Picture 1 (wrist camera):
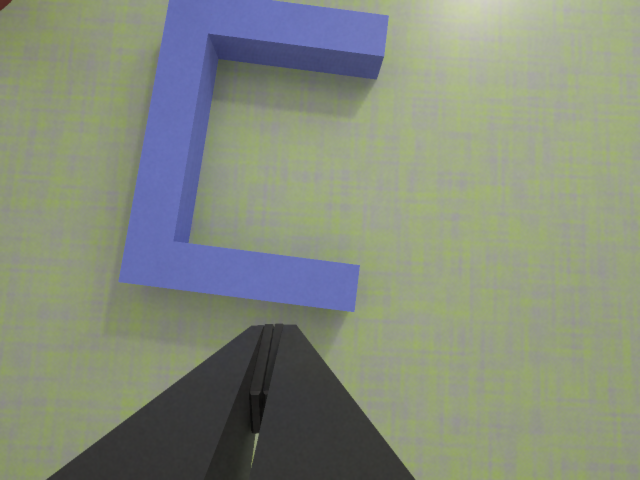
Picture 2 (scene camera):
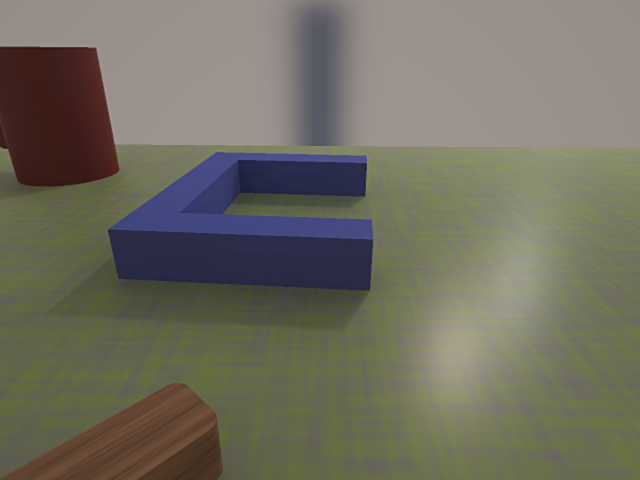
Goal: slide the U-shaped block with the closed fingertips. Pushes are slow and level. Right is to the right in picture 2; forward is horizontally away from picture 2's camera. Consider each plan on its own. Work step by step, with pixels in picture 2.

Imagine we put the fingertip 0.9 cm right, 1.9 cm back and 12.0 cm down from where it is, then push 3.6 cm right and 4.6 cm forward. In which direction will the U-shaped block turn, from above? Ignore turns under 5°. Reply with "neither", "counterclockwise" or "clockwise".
Center of mass: [248, 201]
Path: [321, 308] to [394, 257]
Looking along the push, its line passes 10.2 cm right of the center of mass.
Pushing on the right turns it counterclockwise.
Answer: counterclockwise

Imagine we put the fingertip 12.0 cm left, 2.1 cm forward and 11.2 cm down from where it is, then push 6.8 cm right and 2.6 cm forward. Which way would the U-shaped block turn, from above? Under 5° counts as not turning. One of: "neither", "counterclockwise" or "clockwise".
Center of mass: [248, 201]
Path: [50, 245] to [206, 225]
Looking along the push, its line passes 3.2 cm right of the center of mass.
Pushing on the right turns it counterclockwise.
Answer: counterclockwise

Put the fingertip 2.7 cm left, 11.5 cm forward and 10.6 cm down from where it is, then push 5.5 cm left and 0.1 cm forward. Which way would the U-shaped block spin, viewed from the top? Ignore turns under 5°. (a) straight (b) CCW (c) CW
Center of mass: [248, 201]
Path: [267, 180] to [186, 179]
Looking along the push, its line passes 2.7 cm right of the center of mass.
Pushing on the right turns it counterclockwise.
Answer: b

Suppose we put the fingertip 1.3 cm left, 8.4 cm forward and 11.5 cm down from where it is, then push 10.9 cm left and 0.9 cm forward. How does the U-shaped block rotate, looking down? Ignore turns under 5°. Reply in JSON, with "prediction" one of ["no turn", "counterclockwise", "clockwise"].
Center of mass: [248, 201]
Path: [285, 207] to [116, 201]
Looking along the push, its line passes 0.2 cm left of the center of mass.
That leaves almost no lever to turn it.
Answer: {"prediction": "no turn"}
